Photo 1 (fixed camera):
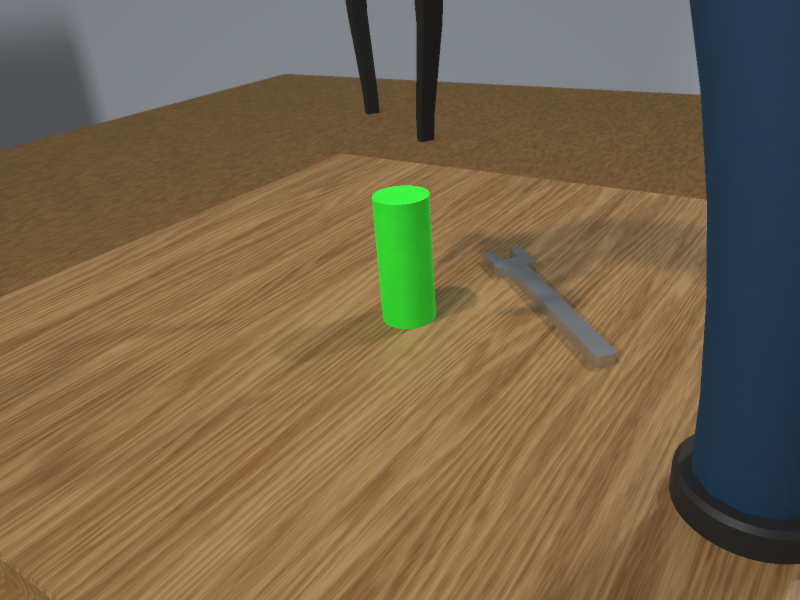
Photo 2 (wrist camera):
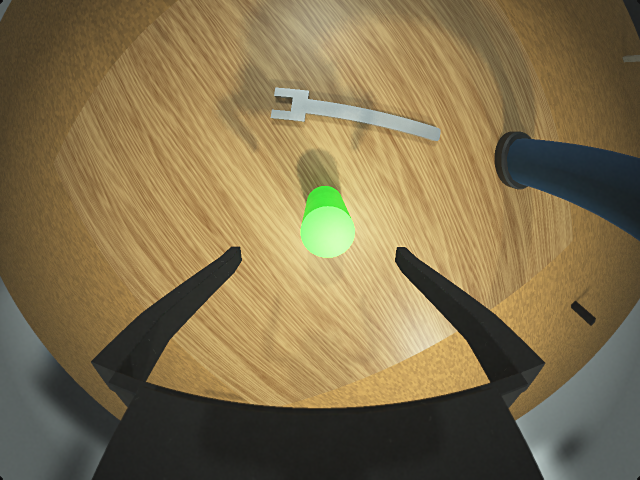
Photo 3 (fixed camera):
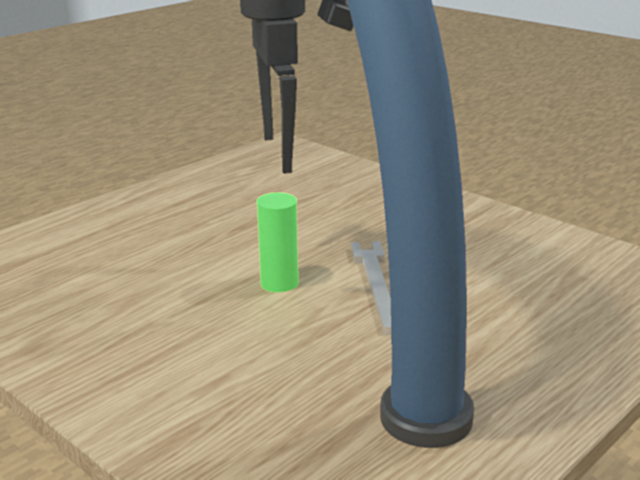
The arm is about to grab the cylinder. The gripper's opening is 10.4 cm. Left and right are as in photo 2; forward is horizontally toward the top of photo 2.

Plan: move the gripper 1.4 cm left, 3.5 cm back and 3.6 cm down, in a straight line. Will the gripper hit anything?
No

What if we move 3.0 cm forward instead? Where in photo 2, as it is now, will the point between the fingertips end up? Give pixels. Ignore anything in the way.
[318, 209]

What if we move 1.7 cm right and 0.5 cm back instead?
[344, 261]
